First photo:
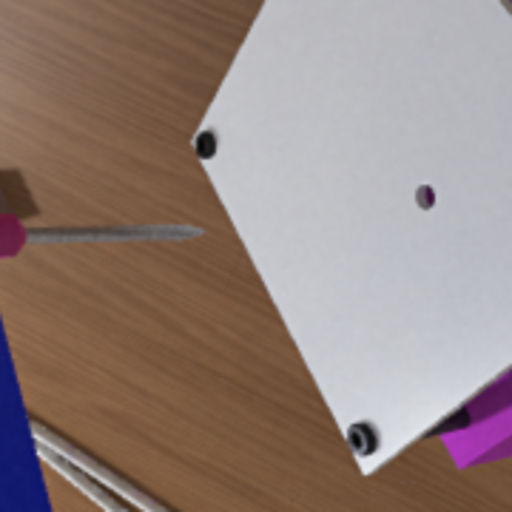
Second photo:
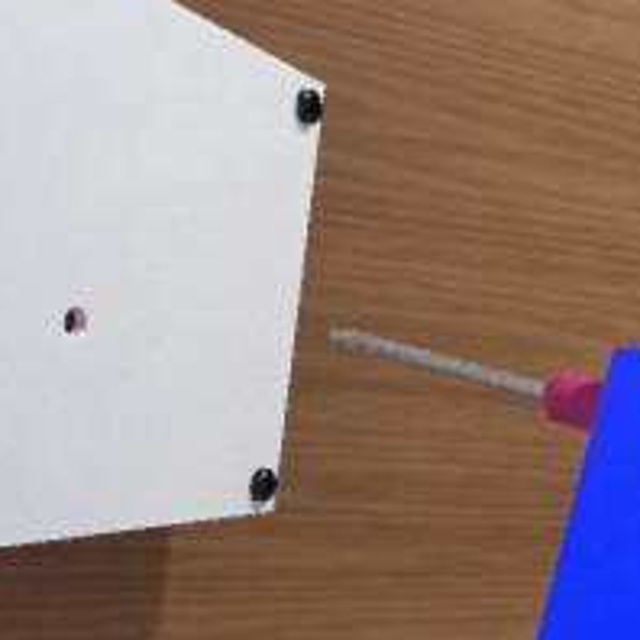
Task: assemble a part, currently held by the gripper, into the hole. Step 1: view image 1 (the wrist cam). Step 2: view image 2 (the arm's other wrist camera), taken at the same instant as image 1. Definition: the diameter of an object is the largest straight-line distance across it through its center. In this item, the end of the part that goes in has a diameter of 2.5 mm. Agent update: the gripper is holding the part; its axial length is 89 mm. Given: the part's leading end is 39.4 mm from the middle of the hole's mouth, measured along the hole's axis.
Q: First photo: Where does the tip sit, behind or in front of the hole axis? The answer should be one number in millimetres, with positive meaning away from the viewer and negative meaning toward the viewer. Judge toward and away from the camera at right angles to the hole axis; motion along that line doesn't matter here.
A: 3.9
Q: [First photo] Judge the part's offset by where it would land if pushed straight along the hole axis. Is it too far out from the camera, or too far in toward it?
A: Too far out from the camera, 3.9 mm.
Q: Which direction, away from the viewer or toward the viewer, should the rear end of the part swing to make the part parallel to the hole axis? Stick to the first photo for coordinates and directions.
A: Away
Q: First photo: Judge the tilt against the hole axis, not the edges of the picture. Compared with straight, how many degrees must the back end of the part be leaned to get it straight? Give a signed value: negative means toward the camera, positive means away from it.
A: +4°
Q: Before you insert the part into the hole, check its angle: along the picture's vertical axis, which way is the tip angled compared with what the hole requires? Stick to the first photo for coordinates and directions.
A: Down
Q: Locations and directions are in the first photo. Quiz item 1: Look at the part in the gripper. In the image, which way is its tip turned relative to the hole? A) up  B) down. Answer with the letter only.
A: B
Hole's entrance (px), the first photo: (424, 196)
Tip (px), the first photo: (204, 231)
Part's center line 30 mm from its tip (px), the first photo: (34, 235)
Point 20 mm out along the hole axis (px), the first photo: (323, 212)
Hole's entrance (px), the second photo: (75, 322)
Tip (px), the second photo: (327, 333)
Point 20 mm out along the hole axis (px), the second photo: (194, 339)
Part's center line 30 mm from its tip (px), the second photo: (531, 389)
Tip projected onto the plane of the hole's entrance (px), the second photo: (88, 300)
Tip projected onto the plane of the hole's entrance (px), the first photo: (408, 199)
